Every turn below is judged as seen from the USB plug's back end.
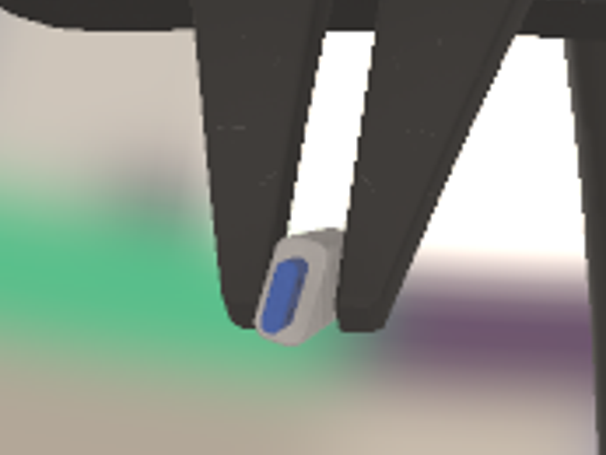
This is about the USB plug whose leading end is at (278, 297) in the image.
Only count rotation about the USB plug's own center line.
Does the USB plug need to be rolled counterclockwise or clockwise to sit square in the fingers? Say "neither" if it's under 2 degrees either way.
Clockwise

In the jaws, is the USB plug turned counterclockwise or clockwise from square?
Counterclockwise

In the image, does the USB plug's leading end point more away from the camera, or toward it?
Toward
